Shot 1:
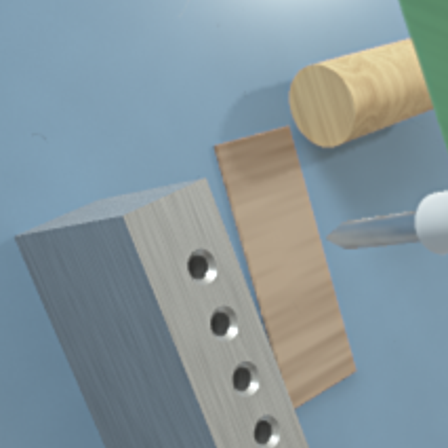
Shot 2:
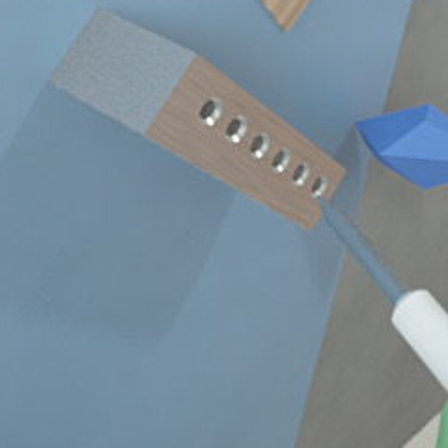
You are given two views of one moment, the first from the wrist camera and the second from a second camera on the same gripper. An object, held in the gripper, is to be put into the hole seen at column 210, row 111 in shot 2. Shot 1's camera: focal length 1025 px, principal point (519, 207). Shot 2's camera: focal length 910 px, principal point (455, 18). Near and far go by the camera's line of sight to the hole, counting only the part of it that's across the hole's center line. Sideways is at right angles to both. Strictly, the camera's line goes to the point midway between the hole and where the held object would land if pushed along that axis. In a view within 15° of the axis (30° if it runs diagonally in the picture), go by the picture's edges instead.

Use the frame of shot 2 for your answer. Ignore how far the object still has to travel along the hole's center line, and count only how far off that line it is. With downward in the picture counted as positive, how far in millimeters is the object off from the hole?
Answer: +6.2 mm

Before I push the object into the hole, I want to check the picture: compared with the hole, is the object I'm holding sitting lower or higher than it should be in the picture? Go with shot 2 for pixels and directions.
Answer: lower

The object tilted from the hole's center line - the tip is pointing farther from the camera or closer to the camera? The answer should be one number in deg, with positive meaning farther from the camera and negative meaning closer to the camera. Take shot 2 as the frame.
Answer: 6

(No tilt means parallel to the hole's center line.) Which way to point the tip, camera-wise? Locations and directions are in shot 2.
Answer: Toward the camera.

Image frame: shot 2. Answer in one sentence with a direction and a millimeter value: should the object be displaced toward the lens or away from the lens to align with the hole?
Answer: It should be displaced 4.6 mm away from the lens.

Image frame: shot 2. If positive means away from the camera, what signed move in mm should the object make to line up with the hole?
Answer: +4.6 mm

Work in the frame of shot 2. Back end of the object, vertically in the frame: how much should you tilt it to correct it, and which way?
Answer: 18°, up
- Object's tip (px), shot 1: (327, 238)
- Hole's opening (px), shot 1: (202, 266)
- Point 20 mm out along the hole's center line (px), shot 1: (267, 257)
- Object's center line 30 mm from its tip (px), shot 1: (415, 226)
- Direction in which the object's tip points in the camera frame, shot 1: [-0.63, 0.09, 0.77]
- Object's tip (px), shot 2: (317, 195)
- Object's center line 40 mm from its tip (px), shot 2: (418, 316)
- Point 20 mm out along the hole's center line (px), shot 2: (266, 139)
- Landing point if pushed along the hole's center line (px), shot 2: (188, 127)
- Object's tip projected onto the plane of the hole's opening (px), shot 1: (173, 261)
